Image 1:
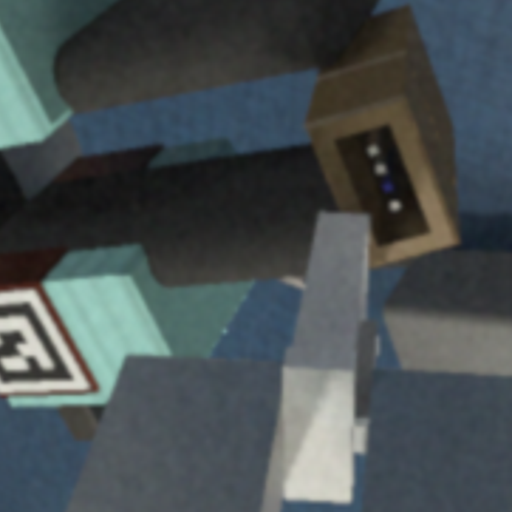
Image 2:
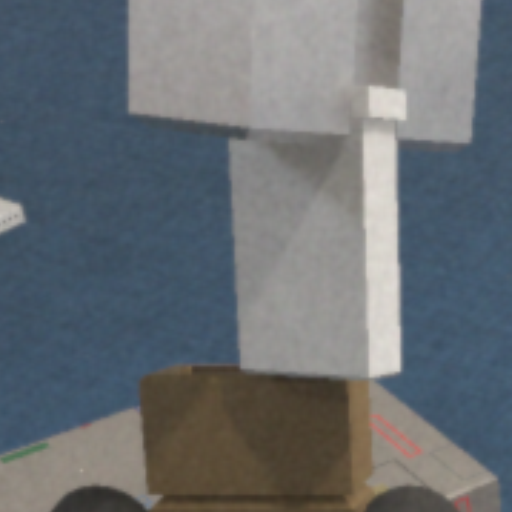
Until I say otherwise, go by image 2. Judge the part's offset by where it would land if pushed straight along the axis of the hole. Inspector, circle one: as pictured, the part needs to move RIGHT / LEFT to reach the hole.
Left

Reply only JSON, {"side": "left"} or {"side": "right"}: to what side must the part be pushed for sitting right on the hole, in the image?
{"side": "left"}

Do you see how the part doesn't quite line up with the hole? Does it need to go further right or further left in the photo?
It needs to go further left.

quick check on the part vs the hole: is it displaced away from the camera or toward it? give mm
toward the camera, 7.3 mm

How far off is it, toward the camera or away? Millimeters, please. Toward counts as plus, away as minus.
+7.3 mm
